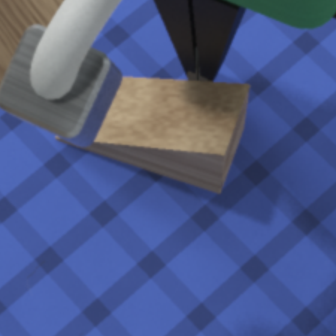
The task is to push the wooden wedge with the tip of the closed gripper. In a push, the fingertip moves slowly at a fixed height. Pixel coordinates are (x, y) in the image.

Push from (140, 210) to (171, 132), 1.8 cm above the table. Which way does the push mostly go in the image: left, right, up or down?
up

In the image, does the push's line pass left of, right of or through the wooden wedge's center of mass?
Through it

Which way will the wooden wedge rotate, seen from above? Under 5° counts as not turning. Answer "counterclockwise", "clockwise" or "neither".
neither
